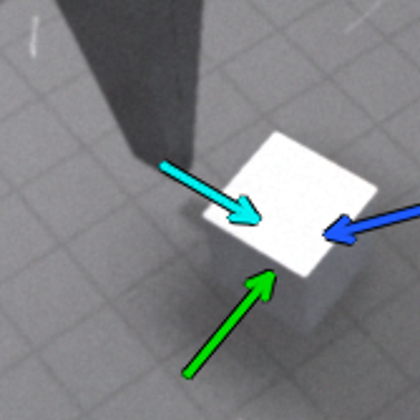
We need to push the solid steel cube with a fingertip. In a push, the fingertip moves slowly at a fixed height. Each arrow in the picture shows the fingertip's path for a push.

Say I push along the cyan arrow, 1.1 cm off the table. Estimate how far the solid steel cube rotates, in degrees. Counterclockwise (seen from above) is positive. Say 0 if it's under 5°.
0
